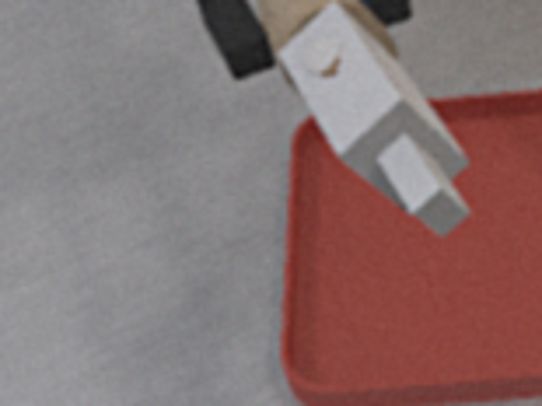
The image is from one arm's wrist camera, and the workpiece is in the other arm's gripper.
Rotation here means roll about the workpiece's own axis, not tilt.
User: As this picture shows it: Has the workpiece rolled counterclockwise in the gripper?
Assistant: yes
